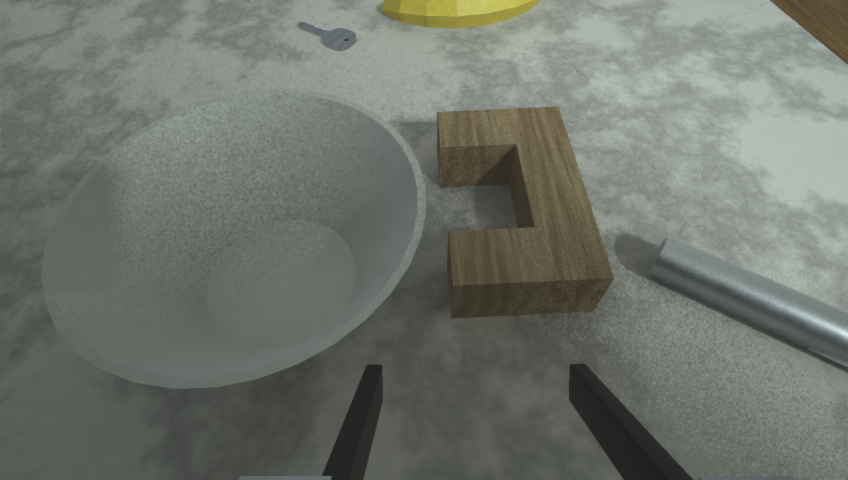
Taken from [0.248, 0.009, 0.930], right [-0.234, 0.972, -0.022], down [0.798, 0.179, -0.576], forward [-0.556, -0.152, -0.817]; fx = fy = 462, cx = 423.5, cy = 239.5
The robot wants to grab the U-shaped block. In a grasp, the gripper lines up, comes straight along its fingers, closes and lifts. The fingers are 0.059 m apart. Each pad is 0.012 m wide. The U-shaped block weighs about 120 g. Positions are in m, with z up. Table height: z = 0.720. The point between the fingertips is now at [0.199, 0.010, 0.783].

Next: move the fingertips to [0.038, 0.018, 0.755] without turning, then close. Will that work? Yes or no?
No

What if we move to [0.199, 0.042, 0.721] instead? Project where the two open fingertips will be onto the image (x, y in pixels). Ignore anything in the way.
[469, 447] and [611, 447]

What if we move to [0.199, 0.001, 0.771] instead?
[360, 387] and [532, 387]

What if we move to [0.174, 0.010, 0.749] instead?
[407, 351] and [552, 350]
